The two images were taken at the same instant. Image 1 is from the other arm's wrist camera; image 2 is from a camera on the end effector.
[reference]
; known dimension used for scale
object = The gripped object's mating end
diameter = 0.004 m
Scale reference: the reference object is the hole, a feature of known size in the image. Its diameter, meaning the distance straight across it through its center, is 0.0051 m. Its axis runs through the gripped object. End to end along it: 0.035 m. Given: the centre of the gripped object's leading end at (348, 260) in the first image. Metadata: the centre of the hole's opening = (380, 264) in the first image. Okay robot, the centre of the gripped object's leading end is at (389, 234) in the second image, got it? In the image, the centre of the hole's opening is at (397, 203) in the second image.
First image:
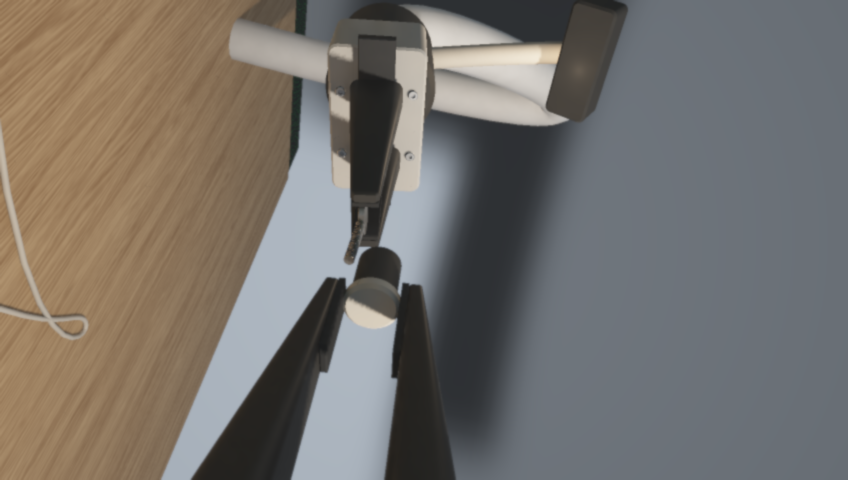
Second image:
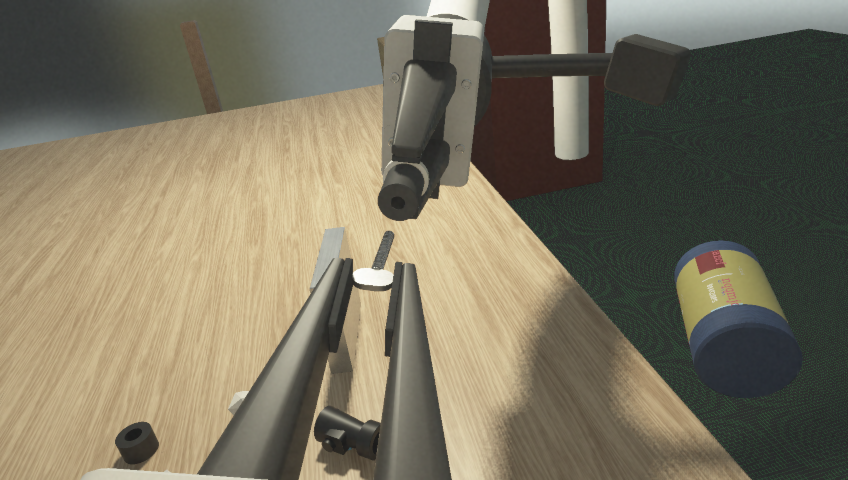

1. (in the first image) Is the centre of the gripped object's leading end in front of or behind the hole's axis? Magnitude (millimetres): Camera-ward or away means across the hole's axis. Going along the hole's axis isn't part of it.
behind, 4.3 mm
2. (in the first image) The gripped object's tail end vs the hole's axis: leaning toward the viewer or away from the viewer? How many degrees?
0 degrees
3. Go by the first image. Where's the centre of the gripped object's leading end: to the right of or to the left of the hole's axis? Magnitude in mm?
left, 10.7 mm
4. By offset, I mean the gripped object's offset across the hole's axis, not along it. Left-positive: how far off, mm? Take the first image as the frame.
10.7 mm
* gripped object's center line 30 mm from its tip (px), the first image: (362, 218)
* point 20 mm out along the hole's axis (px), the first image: (386, 233)
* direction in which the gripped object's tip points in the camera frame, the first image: [-0.06, 0.52, -0.85]
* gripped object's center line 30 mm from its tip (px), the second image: (373, 279)
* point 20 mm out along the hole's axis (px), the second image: (388, 230)
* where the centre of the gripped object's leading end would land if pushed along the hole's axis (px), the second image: (391, 230)
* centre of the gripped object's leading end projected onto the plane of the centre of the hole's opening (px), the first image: (347, 266)
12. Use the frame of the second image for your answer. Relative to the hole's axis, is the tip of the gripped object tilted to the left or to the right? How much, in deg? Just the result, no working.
right, 1 degree
